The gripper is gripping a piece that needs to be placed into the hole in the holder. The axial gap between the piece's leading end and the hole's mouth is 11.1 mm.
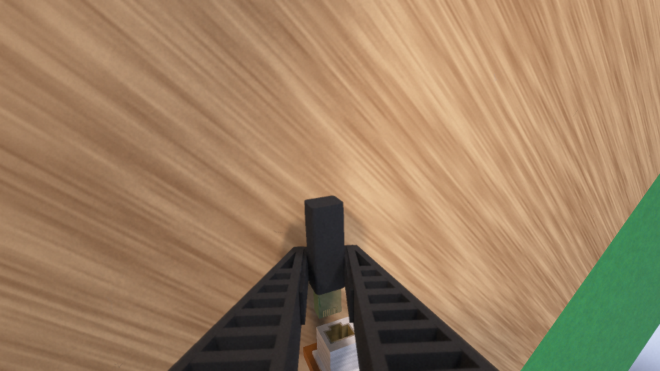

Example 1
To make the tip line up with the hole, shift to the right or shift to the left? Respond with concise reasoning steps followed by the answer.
Tip at x=327, y=311, hole at x=340, y=333
Gap along the axis ≈ 11.1 mm
Pushed straight in, it lands at x=328, y=330
Its miss has a component of 11.5 px to the left
Scale that way ≈ 2.03 px/mm
Offset = 11.5 / 2.03 = 5.7 mm
Final answer: right

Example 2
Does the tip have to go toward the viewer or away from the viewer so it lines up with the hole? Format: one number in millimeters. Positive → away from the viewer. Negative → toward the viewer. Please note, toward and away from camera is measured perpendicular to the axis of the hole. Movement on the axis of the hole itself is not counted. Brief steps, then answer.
Tip at x=327, y=311, hole at x=340, y=333
Gap along the axis ≈ 11.1 mm
Pushed straight in, it lands at x=328, y=330
Its miss has a component of 3.2 px away from the viewer
Scale that way ≈ 1.48 px/mm
Offset = 3.2 / 1.48 = 2.2 mm
Final answer: -2.2

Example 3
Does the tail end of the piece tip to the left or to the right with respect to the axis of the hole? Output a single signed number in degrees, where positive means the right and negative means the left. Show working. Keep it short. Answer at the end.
Tip at x=327, y=311
50 mm back along its center line: x=324, y=216
If it were straight, that would be at x=325, y=214
The difference has a component of 1.4 px to the left
At about 2.3 px/mm, that's 1.4 / 2.3 = 0.6 mm
Its tail end leans asin(0.6 / 50) = 1° that way, so its tip points to the right
Final answer: -1
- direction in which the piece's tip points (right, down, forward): [0.03, 0.95, 0.32]
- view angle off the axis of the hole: 48°
